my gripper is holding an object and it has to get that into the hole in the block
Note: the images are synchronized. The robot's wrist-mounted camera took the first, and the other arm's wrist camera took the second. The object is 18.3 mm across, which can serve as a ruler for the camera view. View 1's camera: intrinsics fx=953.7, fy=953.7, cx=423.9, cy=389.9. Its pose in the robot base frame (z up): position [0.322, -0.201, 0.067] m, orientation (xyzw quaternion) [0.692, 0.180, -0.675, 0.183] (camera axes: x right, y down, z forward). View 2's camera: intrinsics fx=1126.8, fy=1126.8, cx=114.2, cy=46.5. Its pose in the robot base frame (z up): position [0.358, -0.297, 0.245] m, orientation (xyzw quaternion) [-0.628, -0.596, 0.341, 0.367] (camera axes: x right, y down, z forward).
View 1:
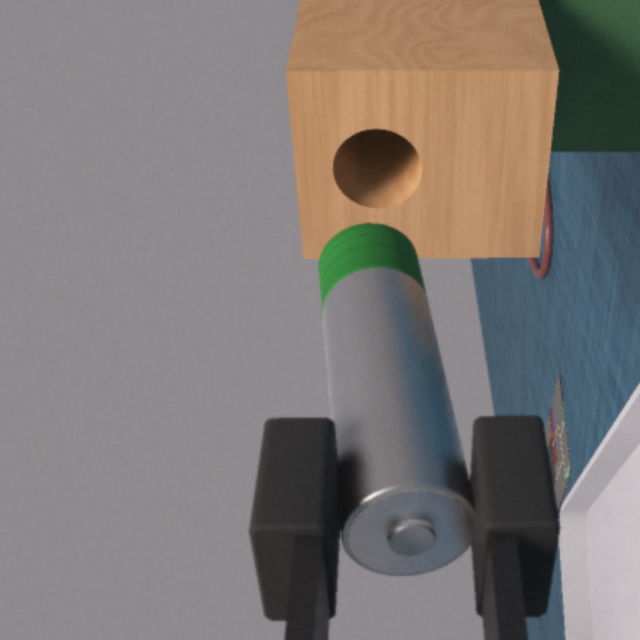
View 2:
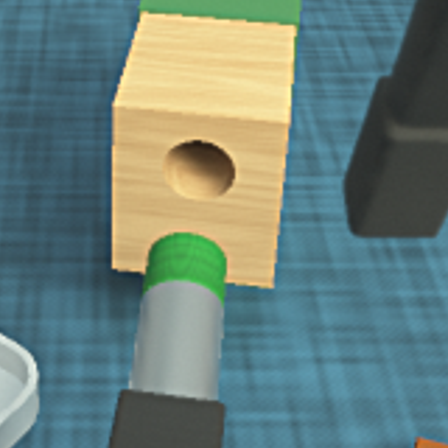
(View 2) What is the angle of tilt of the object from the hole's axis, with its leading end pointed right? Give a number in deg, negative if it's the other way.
-3
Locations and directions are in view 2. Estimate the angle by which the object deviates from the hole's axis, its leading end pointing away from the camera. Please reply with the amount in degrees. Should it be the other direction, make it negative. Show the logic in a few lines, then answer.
If it were straight, the object would be seen about 41° from end-on
It's seen about 47° from end-on
Its rear end leans 47 - 41 = 6° away from the camera, so its leading end points toward the camera
Answer: -6
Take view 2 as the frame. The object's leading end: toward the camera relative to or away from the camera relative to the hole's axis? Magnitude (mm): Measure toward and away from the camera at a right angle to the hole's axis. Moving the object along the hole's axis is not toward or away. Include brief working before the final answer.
View 2: leading end at (187, 259), hole at (198, 170)
View 1: leading end at (368, 265), hole at (377, 169)
Let g be the gap along the axis, d the offset away from view 2's camera, and s the offset to the right in view 2
s ≈ 0.9 mm
In view 2 it looks 20.5 mm out along the axis: 0.59 g + 0.81 d = 20.5
In view 1 it looks -1.1 mm across the axis (right is positive): 1.0 d + 0.04 s = -1.1
Solving: g = 36.3 mm, d = -1.1 mm
Answer: Toward, 1.1 mm
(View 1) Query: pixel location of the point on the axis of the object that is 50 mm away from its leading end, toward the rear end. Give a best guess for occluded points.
(398, 454)
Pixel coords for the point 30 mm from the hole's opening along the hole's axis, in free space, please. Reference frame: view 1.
(375, 250)
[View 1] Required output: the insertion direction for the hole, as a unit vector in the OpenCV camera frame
[-0.02, -0.68, 0.74]
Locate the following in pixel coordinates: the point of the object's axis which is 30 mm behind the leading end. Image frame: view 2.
(175, 364)
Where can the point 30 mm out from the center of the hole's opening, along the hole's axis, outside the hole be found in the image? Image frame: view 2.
(185, 245)
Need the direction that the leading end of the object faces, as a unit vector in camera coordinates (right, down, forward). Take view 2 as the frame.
[0.13, -0.58, 0.80]
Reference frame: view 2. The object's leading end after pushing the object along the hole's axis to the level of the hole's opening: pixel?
(202, 167)
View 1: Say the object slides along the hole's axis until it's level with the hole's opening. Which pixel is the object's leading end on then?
(372, 165)
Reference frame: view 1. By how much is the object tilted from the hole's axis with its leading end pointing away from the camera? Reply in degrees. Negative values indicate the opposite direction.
2
